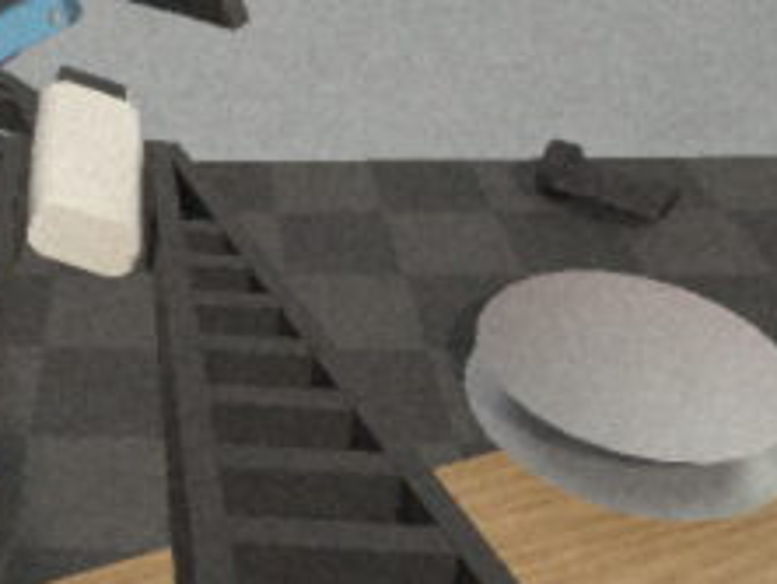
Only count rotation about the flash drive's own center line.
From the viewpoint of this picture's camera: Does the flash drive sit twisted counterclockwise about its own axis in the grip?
no
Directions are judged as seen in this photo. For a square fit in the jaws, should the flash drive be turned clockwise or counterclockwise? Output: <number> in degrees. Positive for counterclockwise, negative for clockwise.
18
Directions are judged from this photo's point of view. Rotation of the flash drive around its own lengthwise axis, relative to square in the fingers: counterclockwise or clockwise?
clockwise
